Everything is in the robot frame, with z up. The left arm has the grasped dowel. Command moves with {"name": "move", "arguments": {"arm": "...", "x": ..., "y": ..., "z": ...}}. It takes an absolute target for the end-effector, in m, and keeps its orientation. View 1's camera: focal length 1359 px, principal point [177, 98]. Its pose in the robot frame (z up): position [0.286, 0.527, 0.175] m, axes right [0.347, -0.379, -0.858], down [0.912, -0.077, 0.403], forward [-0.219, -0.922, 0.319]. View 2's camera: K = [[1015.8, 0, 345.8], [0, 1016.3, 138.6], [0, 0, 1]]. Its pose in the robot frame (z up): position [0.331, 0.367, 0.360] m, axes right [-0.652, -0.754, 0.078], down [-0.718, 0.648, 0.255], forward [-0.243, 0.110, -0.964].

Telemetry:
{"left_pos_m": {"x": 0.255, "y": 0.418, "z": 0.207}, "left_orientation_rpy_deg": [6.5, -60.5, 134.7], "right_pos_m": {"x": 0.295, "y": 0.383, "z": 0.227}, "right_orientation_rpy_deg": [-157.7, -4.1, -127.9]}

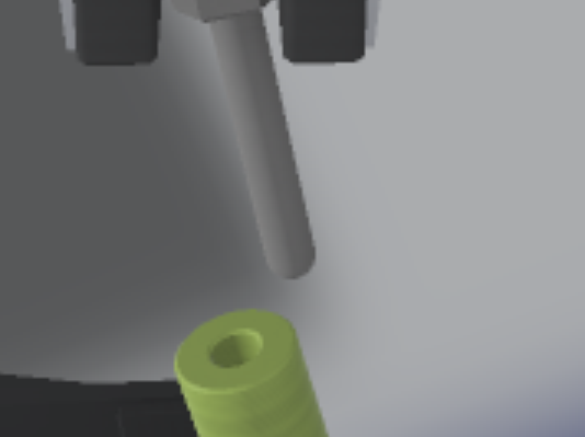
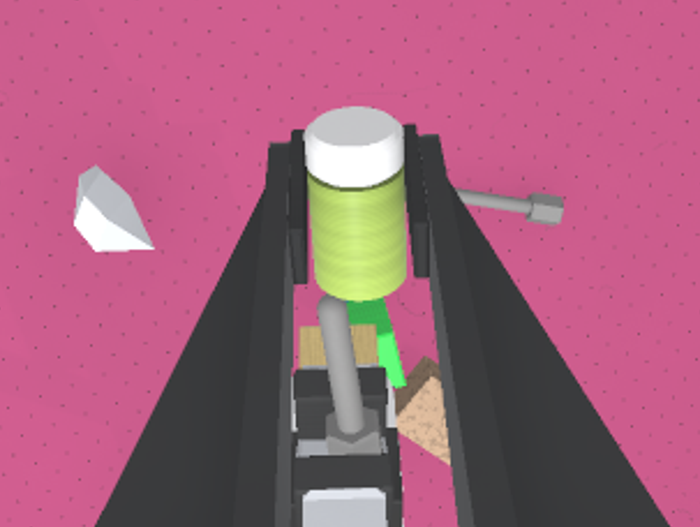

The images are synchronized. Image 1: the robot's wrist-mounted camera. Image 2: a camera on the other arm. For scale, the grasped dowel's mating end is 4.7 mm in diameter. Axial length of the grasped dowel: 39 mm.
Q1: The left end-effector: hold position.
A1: {"name": "move", "arguments": {"arm": "left", "x": 0.255, "y": 0.418, "z": 0.207}}

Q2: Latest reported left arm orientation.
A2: [6.5, -60.5, 134.7]
